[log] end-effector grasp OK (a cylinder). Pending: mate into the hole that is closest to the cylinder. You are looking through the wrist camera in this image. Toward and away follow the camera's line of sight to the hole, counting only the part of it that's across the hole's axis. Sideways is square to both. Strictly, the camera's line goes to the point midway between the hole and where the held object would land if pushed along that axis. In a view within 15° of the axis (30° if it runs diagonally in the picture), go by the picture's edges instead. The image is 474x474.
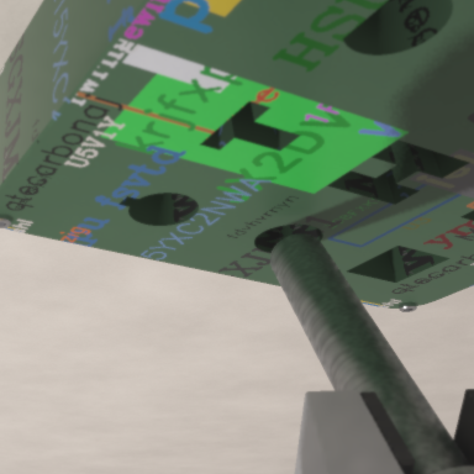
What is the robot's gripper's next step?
Tilt the cylinder's rear end 11° left and 31° farther from the camera, pivoting on its tip. Shift the cylinder 3.4 mm farther from the camera. Then slide it straight in.
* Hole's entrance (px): [288, 239]
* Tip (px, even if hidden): [295, 253]
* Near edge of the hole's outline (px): [285, 225]
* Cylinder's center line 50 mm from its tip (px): [385, 407]
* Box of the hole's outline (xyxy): [254, 224, 323, 253]
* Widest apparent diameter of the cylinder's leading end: 41 px
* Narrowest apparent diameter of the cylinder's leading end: 33 px
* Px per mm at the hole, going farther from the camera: 1.7
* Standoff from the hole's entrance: 5.5 mm
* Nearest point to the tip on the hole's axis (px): [292, 259]
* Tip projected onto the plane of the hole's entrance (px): [291, 233]
